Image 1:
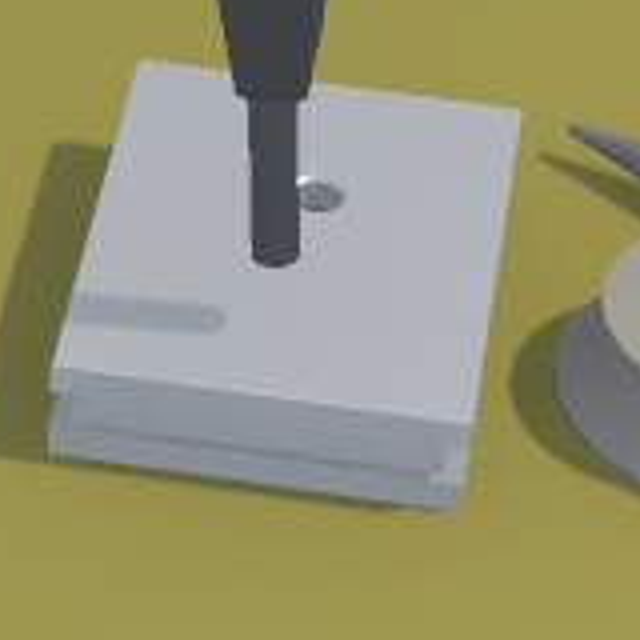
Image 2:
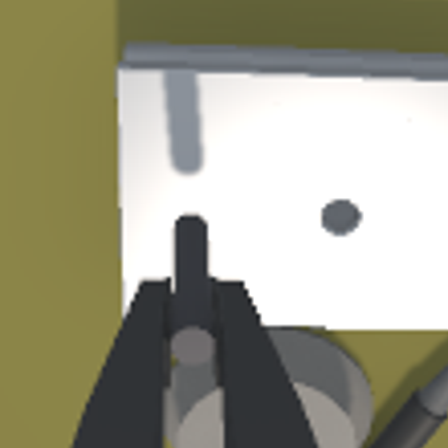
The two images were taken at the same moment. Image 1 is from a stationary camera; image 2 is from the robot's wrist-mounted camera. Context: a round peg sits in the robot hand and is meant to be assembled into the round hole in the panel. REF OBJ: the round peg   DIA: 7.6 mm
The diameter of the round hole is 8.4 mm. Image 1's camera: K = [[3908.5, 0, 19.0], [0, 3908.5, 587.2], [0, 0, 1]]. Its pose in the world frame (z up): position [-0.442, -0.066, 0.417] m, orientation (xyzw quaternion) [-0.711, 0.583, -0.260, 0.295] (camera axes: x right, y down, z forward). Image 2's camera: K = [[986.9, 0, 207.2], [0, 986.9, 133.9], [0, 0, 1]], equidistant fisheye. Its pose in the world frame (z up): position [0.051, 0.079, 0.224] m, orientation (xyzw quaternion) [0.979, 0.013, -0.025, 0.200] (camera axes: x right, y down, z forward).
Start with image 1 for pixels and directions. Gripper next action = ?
Tilt the round peg's rear end 5 degrees right and 5 degrees to the near side, pivoting on its tip. Shift the round peg 0.57 cm right and 3.39 cm to the far side. Then push it straight in.
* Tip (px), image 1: [275, 254]
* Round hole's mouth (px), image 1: [316, 193]
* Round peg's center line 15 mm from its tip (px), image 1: [274, 173]
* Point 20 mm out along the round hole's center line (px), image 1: [326, 95]
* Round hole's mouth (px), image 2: [340, 217]
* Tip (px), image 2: [191, 228]
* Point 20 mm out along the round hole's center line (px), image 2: [346, 261]
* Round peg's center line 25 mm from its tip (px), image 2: [191, 278]
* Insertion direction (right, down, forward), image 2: [0.05, -0.39, 0.92]
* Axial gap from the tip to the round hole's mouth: 1.35 cm
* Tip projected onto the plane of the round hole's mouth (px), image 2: [195, 201]
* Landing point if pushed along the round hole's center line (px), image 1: [269, 320]
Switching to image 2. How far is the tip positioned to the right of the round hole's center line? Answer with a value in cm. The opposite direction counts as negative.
-3.41
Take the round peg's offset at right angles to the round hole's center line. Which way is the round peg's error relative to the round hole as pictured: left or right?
Left
